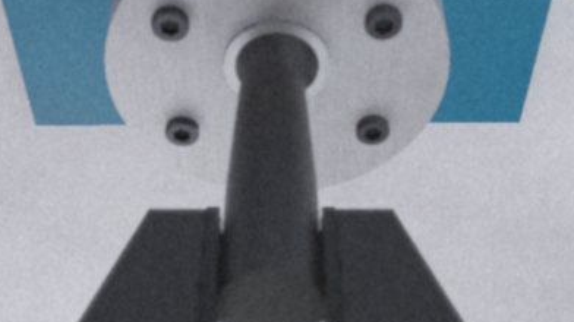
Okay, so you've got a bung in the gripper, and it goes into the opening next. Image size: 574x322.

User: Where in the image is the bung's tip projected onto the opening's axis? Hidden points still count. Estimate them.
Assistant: [277, 93]

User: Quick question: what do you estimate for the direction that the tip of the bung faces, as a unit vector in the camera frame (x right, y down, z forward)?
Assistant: [0.01, -0.69, 0.72]

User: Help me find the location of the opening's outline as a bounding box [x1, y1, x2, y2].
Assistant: [234, 32, 319, 98]

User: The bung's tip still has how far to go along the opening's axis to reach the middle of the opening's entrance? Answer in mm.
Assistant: 6.1 mm

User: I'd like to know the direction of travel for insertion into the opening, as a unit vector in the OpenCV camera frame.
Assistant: [0.00, -0.79, 0.62]

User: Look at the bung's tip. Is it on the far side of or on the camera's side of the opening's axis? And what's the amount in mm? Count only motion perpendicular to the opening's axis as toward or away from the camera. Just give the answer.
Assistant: Camera's side, 0.6 mm

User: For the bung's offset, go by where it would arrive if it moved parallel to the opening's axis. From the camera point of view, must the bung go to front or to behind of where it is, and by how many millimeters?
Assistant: To behind, 0.6 mm

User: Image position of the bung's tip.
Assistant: [272, 90]

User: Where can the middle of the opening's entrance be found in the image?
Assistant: [276, 66]

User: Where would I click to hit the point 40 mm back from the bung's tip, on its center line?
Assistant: [270, 276]

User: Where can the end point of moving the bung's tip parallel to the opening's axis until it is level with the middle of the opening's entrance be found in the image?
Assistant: [272, 63]

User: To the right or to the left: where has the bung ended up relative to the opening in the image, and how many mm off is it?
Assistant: To the left, 0.7 mm

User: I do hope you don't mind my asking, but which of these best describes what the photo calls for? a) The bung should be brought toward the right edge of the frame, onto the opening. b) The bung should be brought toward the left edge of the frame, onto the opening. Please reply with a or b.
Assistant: a

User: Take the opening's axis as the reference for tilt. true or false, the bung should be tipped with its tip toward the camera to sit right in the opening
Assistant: true

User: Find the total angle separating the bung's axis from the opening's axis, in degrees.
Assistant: 8.1 deg
